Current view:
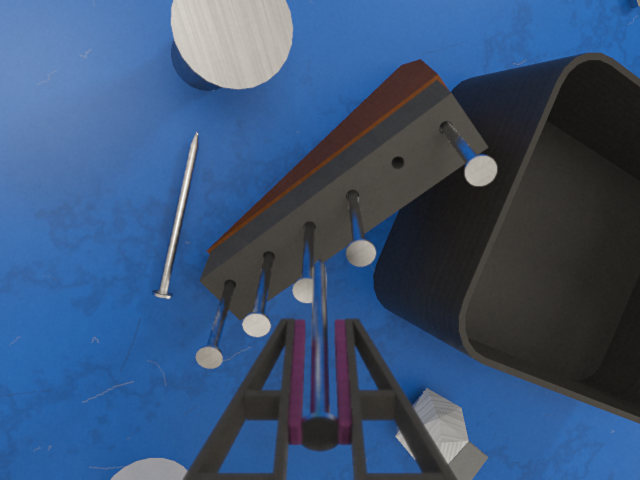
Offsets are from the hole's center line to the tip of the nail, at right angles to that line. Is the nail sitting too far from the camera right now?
Yes

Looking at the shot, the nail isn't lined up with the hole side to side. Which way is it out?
Left

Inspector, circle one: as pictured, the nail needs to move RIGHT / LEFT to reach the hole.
Right
